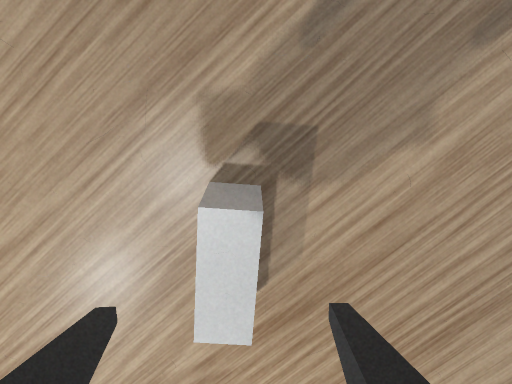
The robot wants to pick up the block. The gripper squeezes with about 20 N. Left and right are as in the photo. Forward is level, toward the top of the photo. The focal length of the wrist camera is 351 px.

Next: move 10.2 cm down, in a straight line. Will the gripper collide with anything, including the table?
No
